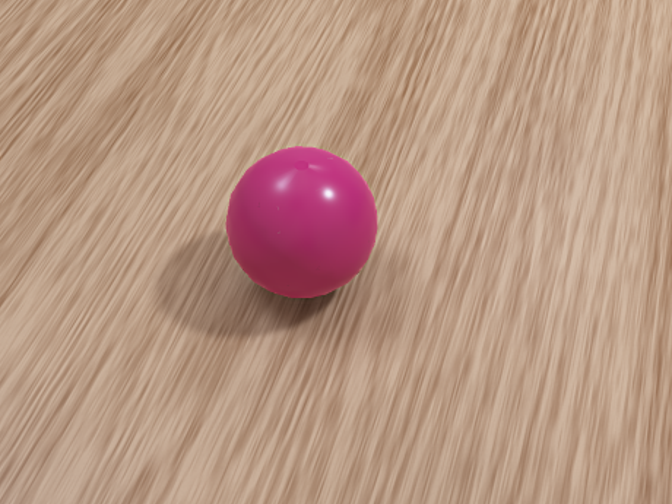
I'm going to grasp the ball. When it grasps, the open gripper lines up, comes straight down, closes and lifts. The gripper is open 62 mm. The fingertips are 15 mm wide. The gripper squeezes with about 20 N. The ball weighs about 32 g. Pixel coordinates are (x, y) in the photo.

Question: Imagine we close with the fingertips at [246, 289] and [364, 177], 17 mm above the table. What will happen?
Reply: It's held firmly, and lifts cleanly.
